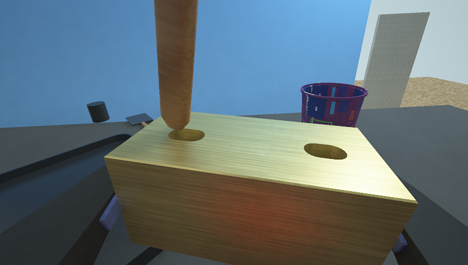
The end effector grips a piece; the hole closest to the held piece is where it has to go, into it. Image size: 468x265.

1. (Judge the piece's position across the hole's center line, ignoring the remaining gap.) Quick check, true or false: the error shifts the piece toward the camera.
False
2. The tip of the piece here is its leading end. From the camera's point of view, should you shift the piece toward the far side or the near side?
The near side
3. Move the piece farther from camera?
No
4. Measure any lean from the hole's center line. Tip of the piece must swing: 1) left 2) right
2
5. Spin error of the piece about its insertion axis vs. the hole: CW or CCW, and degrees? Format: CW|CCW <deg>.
CW 11
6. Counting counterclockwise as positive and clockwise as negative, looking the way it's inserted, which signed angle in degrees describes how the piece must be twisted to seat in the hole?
11°
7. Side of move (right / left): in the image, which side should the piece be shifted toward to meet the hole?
Right
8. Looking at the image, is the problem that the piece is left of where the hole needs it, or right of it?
It's left of it.
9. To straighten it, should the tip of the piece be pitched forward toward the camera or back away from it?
The tip should be pitched forward toward the camera.
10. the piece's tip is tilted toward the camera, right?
no
